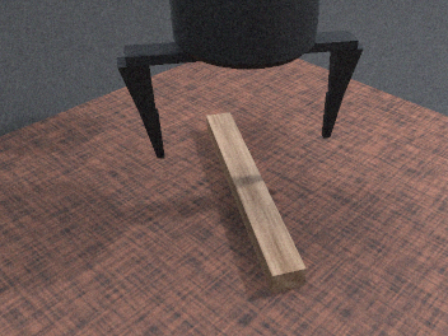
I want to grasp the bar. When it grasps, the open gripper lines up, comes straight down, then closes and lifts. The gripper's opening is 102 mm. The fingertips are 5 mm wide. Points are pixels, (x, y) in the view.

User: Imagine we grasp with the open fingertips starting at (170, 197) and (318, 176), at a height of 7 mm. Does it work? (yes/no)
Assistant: yes
